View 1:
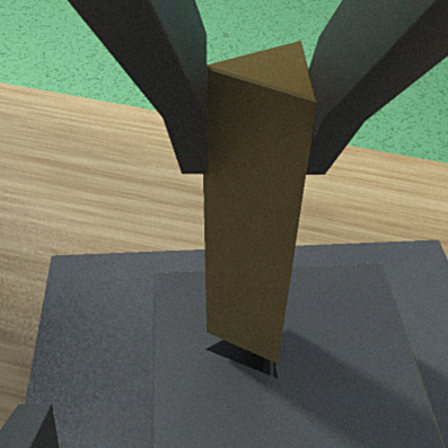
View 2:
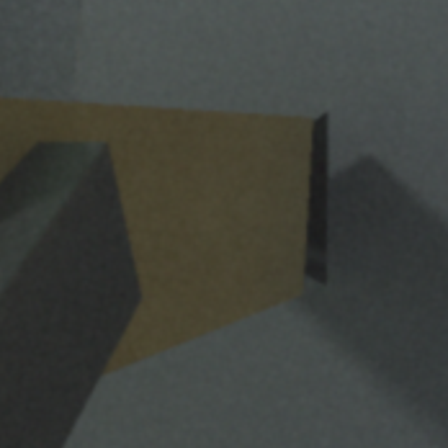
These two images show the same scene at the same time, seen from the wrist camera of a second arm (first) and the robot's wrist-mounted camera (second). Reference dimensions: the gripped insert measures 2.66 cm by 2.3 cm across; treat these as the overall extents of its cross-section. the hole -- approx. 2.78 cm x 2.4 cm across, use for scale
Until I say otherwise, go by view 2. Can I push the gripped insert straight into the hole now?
No. Turn the gripped insert 2 degrees counterclockwise, as seen from its rear end. Then guide it straight in.
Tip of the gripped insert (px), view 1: (251, 332)
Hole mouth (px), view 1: (250, 346)
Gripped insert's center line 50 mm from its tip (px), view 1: (260, 220)
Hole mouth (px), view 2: (278, 199)
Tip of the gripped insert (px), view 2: (259, 204)
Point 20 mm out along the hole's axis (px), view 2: (229, 209)
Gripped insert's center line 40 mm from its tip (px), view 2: (139, 222)
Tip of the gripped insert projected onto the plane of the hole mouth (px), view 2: (279, 200)
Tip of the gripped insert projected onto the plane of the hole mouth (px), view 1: (250, 346)
